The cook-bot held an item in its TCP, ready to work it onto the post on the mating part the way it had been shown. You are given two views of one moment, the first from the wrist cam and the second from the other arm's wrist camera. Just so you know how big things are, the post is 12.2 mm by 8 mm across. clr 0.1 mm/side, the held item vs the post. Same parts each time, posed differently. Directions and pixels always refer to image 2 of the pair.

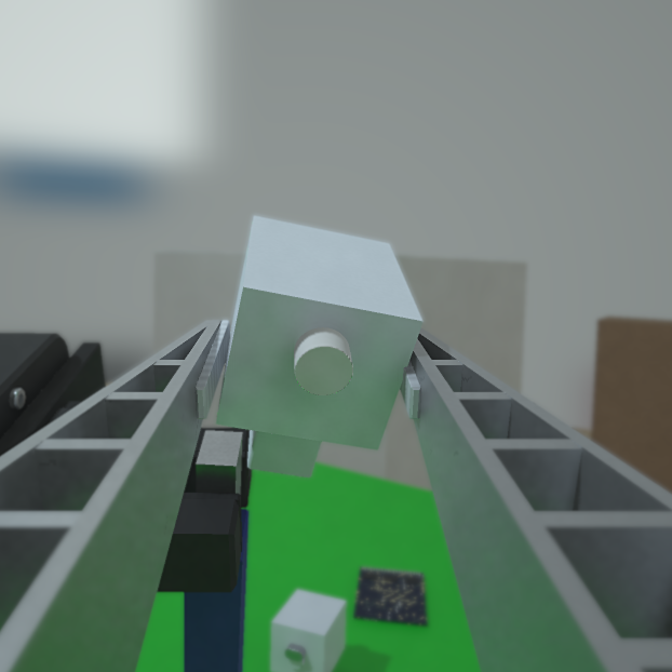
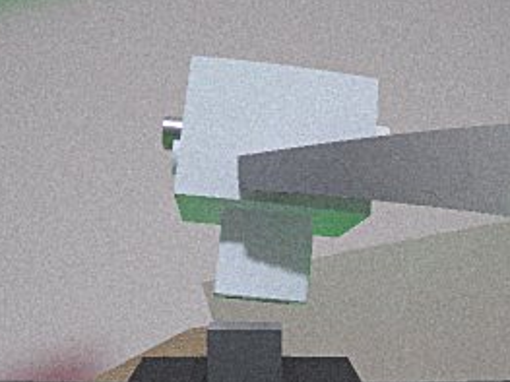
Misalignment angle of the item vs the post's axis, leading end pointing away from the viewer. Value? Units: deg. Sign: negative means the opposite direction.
-9

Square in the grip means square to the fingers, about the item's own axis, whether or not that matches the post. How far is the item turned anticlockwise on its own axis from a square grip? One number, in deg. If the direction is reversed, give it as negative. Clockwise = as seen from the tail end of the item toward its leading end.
2

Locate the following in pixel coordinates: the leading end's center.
(258, 300)

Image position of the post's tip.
(244, 325)

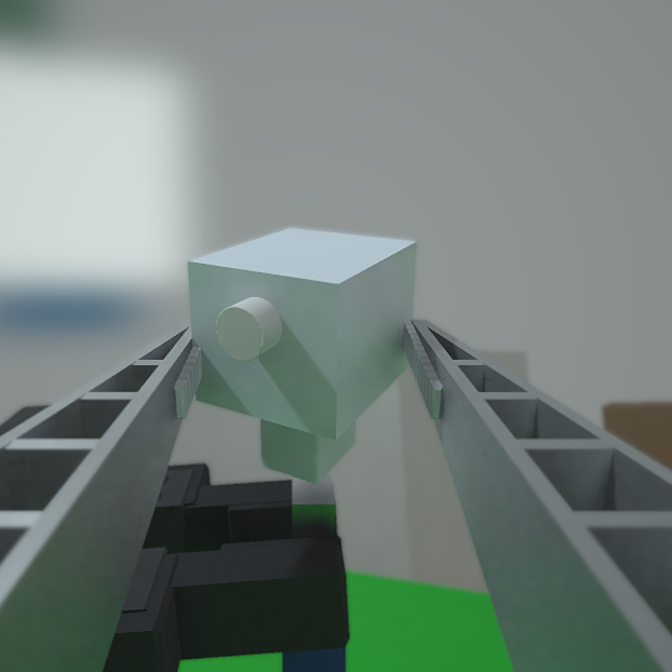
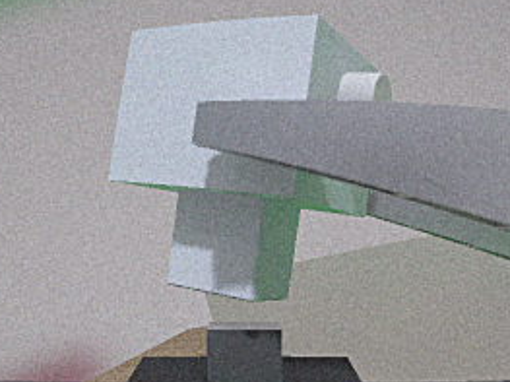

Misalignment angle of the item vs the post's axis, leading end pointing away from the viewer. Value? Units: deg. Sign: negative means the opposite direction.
0

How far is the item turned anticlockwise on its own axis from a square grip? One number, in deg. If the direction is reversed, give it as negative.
-29

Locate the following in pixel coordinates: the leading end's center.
(227, 291)

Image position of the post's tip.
(244, 325)

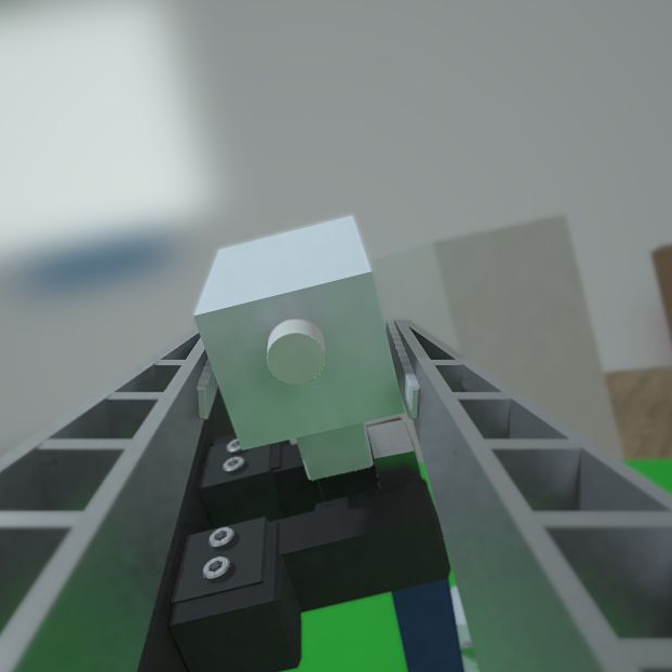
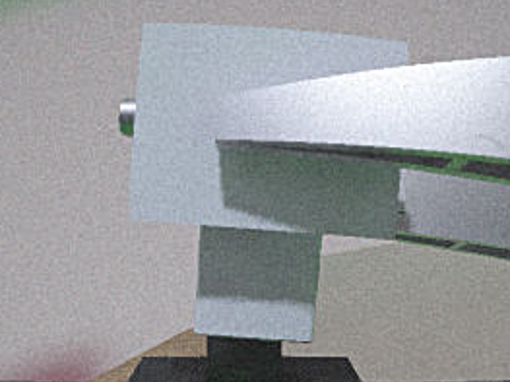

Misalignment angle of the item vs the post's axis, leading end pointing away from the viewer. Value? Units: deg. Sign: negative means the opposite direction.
3

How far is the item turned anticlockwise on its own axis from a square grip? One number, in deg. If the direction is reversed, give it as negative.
1

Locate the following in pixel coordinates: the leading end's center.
(253, 329)

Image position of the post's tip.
(244, 325)

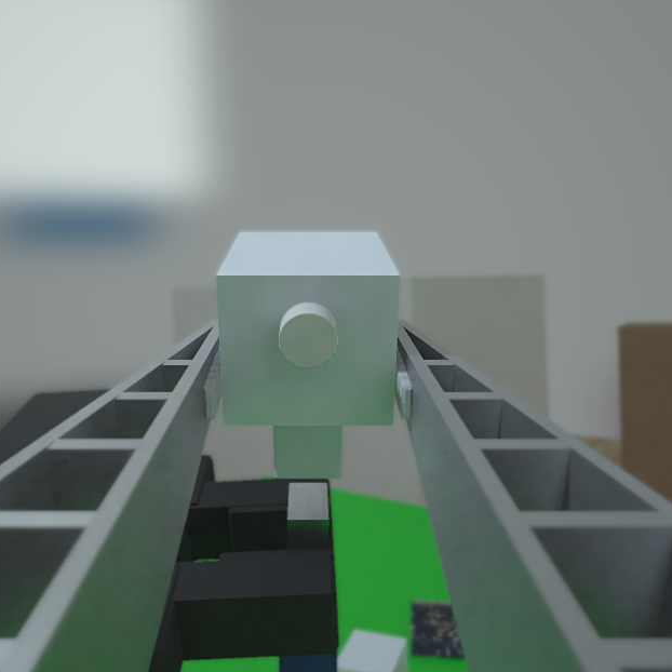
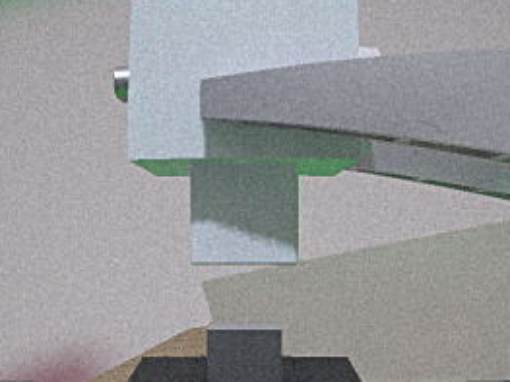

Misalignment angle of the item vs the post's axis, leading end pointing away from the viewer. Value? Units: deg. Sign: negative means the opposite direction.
0

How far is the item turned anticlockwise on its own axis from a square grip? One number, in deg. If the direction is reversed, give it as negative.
0

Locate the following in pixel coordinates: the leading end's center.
(244, 262)

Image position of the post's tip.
(244, 325)

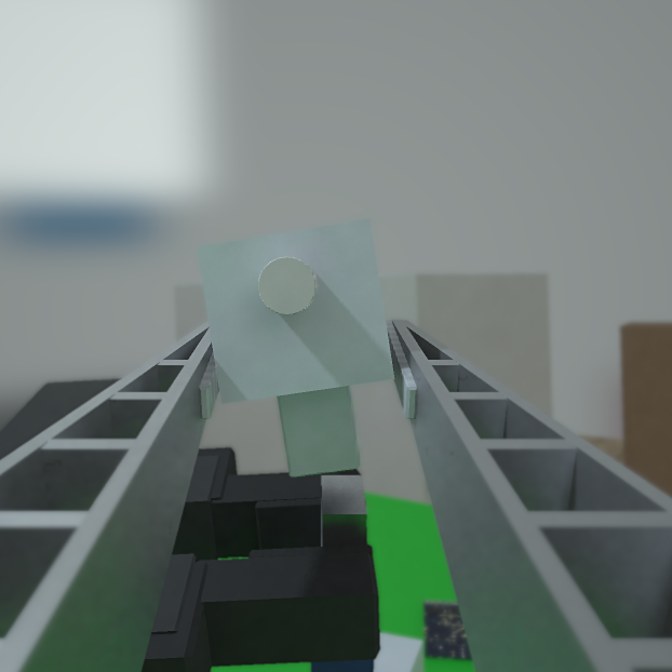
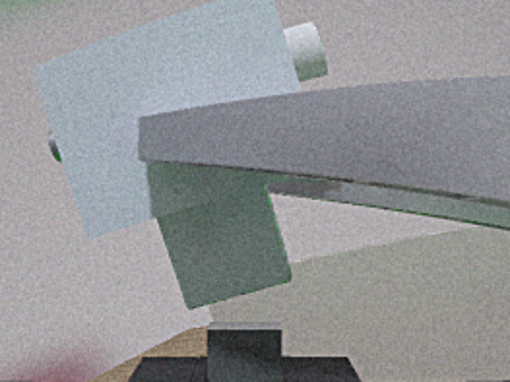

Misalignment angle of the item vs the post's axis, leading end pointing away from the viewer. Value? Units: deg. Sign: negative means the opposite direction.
9

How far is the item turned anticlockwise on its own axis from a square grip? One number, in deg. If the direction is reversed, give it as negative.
-4

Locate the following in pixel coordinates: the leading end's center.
(240, 285)

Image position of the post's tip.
(244, 325)

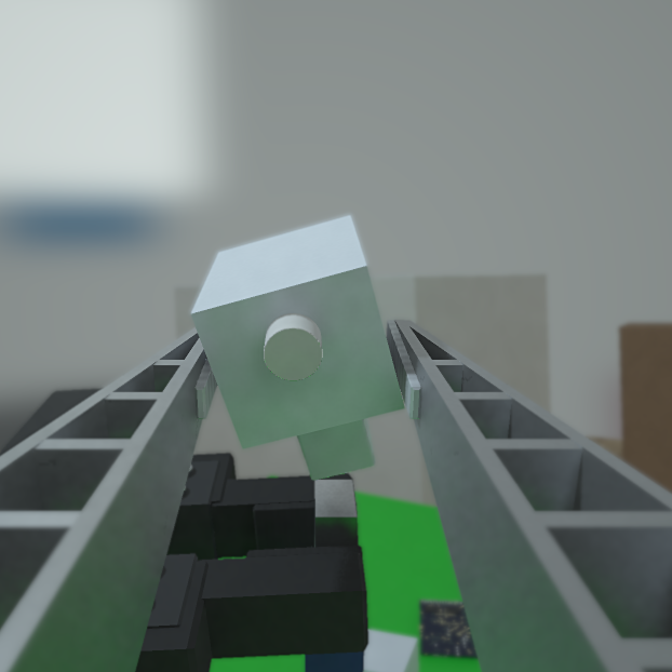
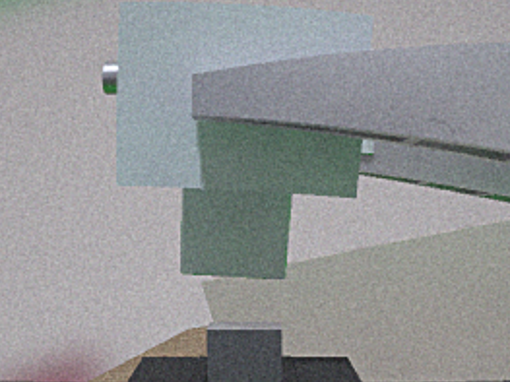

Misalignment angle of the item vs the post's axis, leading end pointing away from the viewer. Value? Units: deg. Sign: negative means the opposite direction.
16

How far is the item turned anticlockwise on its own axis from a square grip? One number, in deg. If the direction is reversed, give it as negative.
0

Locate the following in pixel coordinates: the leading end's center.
(233, 264)

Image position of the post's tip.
(244, 325)
